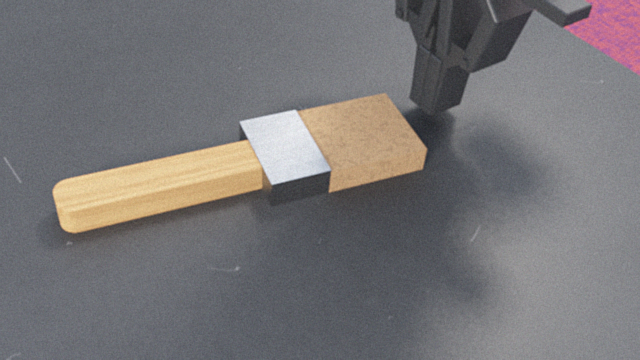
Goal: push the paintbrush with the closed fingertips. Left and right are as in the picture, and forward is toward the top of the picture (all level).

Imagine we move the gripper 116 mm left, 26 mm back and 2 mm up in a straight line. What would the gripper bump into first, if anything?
The paintbrush
